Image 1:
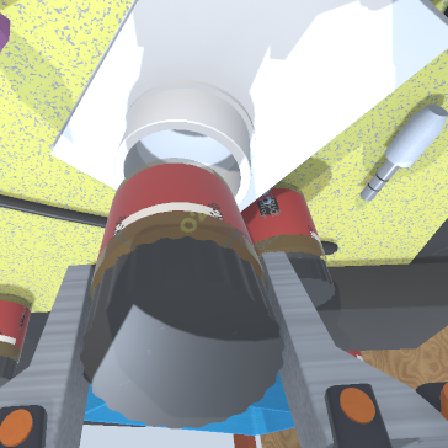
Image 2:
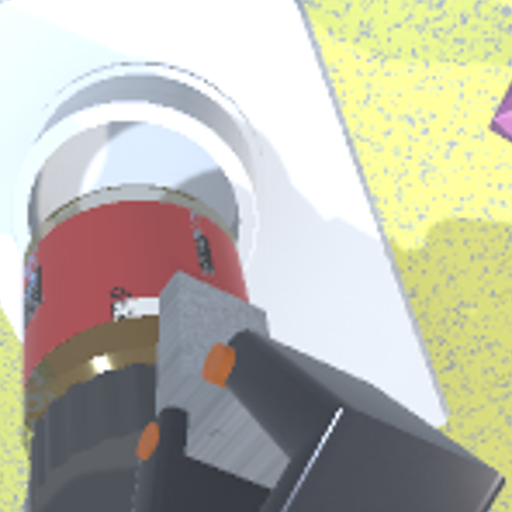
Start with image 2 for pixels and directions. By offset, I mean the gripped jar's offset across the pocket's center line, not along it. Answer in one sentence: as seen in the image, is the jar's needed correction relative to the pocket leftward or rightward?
Its needed correction is leftward.
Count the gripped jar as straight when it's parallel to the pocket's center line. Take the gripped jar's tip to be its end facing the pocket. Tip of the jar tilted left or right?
Left
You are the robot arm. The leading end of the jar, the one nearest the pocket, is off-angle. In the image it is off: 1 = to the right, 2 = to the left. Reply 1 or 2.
2
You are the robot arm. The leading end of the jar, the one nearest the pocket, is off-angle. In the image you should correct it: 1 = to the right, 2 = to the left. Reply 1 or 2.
1
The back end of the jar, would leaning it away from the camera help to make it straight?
No
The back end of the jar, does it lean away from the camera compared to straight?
Yes
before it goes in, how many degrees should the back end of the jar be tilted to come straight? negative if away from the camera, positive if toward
+15°
